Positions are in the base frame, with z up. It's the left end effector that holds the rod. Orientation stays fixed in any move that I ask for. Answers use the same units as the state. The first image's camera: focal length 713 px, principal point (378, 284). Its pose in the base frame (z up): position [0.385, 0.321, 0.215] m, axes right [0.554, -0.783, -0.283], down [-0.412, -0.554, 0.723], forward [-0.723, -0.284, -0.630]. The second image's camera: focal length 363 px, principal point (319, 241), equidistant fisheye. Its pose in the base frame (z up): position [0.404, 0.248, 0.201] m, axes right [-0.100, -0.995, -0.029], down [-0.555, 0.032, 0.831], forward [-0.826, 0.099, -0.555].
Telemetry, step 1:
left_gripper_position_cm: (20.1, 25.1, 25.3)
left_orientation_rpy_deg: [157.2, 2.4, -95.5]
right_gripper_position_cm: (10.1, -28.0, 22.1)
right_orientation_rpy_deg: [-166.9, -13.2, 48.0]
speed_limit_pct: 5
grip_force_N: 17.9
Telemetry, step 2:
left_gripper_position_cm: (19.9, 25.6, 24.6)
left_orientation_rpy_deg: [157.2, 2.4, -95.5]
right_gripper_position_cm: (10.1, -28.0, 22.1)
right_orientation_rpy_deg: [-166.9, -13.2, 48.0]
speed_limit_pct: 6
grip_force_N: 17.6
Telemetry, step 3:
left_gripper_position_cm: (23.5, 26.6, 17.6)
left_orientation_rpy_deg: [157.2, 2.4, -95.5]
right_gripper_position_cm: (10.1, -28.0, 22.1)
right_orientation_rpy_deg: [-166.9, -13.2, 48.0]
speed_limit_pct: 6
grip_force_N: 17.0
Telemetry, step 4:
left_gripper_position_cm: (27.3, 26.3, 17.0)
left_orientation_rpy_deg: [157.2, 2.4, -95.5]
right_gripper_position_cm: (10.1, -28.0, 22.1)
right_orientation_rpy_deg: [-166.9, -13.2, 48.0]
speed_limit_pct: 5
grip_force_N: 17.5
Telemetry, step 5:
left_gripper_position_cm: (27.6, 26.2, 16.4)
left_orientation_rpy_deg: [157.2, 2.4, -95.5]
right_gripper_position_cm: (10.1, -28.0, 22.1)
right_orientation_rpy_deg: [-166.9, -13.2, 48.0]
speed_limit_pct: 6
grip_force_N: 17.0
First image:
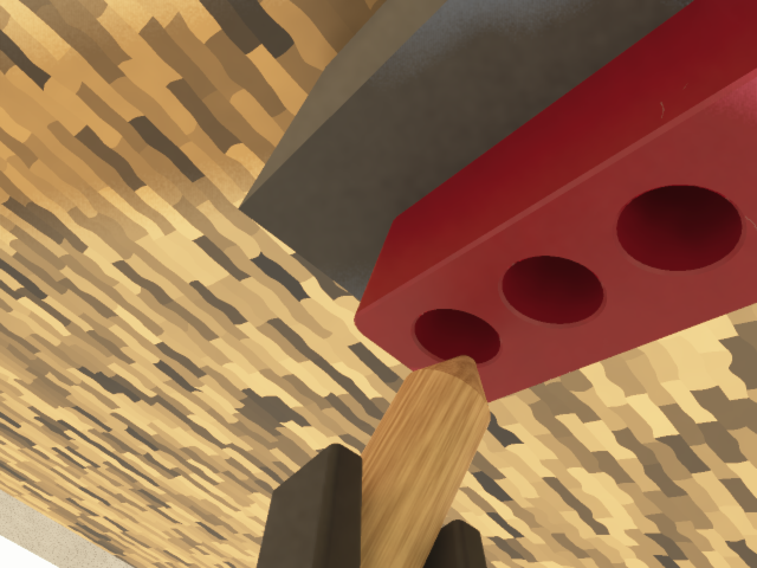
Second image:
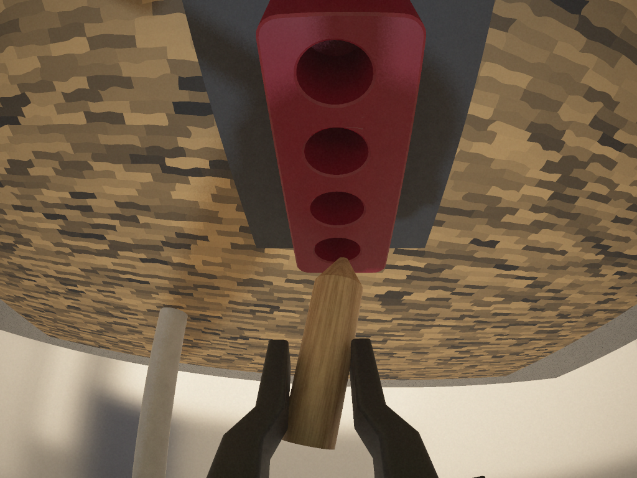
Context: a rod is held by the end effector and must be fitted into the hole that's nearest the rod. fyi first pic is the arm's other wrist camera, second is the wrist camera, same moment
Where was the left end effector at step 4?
(27.3, 26.3, 17.0)

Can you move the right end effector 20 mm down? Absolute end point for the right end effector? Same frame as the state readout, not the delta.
(10.1, -28.0, 20.1)
